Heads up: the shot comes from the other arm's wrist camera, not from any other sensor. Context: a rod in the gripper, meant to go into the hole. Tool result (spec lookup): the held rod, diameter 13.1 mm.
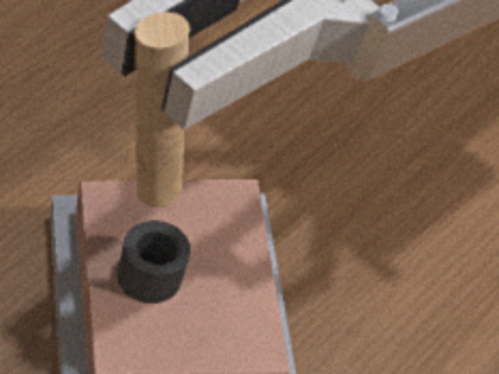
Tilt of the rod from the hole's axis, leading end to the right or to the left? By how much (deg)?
9° right
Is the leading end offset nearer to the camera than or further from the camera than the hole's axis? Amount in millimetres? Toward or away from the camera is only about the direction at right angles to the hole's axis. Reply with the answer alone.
5.5 mm nearer
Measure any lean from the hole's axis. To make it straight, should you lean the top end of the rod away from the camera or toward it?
toward
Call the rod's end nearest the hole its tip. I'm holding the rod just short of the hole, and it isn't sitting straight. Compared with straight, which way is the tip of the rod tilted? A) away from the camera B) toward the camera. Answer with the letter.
B
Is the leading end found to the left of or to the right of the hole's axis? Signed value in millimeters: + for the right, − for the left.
-3.5
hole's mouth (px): (157, 246)
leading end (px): (159, 190)
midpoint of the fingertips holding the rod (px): (146, 72)
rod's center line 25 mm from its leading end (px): (160, 124)
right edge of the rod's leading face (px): (181, 192)
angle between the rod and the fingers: 94°
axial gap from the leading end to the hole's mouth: 31.5 mm
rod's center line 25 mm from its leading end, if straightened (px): (174, 128)
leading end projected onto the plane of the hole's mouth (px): (143, 257)
